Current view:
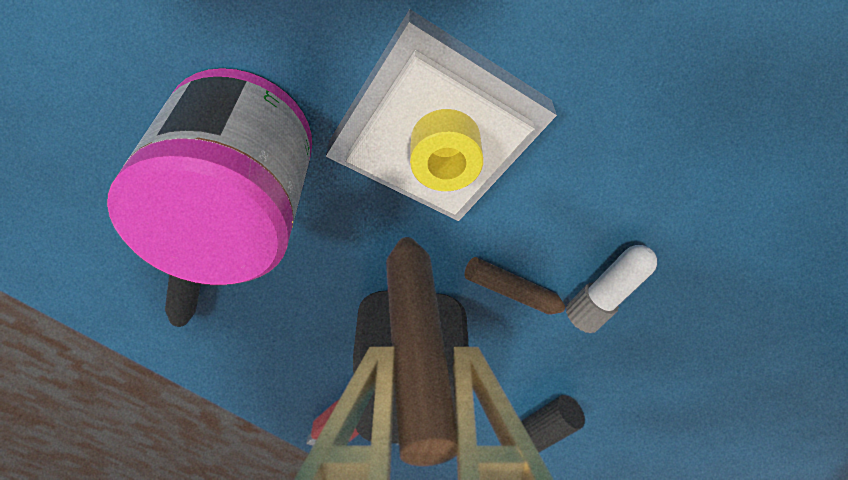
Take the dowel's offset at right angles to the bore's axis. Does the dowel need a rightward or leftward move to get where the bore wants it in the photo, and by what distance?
Rightward, 9.0 mm

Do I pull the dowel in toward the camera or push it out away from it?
Push it out away from the camera, 4.9 mm.

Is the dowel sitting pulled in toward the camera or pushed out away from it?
Pulled in toward the camera, 4.9 mm.

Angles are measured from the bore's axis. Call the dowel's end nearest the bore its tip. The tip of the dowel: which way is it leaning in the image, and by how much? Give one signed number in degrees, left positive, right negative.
6°
